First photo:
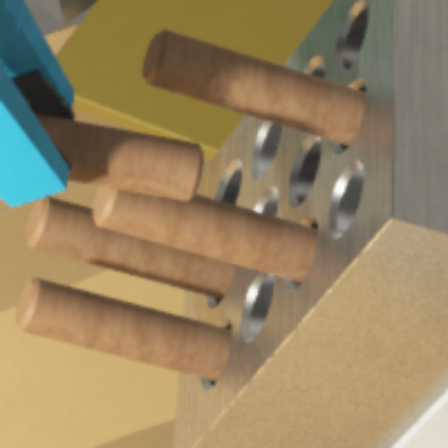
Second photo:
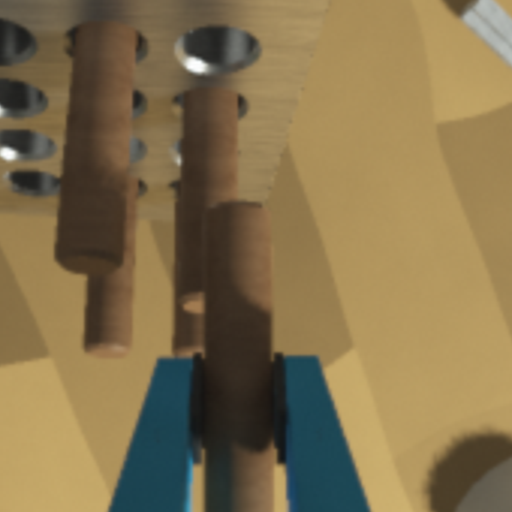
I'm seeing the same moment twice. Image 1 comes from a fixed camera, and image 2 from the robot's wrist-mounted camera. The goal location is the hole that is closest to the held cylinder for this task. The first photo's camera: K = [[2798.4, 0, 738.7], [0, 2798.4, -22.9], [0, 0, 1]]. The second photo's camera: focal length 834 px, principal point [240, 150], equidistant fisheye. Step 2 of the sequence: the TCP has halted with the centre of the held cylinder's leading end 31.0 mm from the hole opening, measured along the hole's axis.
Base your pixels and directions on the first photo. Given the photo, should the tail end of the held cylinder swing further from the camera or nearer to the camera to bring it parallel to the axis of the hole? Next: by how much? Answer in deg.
Nearer, 7°
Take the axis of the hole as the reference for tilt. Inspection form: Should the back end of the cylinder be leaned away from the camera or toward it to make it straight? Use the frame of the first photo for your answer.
The back end should be leaned 7° toward the camera.
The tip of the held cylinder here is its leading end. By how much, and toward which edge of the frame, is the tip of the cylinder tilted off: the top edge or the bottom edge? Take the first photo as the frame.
6° toward the top edge
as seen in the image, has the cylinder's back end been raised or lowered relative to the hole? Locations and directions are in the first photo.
it's been lowered.
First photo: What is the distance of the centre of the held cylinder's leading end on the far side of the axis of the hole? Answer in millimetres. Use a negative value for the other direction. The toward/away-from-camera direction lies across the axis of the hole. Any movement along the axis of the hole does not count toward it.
-2
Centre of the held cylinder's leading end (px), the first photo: [197, 173]
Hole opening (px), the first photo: [345, 199]
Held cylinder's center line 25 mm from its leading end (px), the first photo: [67, 149]
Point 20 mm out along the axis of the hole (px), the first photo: [252, 172]
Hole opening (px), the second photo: [217, 50]
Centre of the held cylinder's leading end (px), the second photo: [237, 207]
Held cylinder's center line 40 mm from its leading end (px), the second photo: [238, 448]
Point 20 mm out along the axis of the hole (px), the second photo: [217, 147]
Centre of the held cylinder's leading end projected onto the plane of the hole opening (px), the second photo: [236, 53]
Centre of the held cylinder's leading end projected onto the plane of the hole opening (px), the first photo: [343, 215]
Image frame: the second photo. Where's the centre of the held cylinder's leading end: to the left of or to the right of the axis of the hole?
Right
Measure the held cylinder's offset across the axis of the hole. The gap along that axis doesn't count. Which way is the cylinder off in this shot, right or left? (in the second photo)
It's off to the right.
